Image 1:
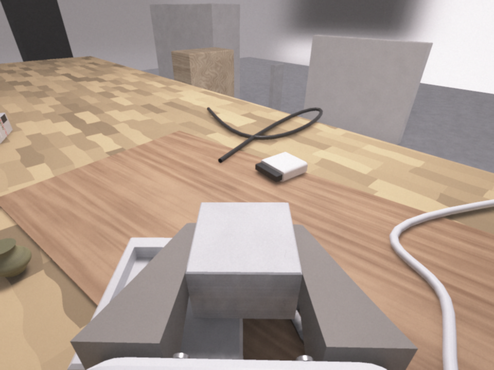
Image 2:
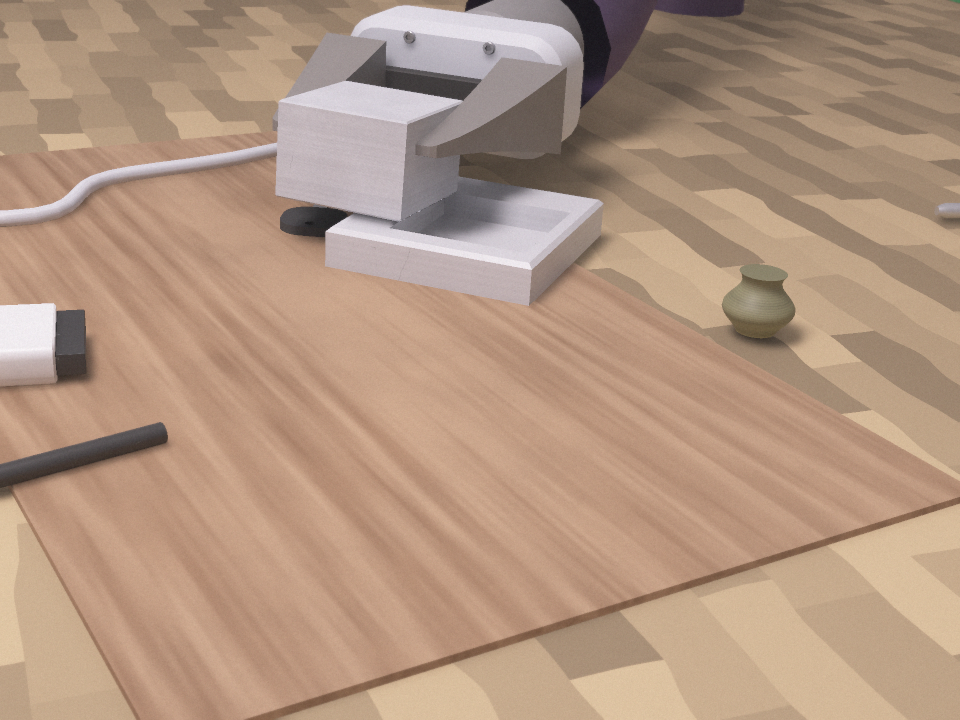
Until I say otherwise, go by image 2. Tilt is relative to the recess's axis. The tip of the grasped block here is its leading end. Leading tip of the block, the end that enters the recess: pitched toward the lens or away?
Toward the lens
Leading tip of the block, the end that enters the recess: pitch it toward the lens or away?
Away
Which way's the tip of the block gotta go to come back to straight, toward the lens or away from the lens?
Away
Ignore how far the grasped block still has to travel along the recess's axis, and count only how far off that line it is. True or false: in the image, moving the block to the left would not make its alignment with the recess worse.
False
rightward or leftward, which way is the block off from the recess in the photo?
leftward
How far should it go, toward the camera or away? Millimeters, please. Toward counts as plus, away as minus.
+18.2 mm
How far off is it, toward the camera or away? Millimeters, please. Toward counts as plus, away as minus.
-18.2 mm
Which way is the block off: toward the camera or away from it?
Away from the camera, 18.2 mm.
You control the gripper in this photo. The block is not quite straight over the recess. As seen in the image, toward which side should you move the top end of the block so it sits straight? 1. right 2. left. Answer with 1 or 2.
2
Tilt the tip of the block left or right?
Right
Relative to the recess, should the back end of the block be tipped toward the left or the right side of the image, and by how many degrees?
Toward the left side, 2 degrees
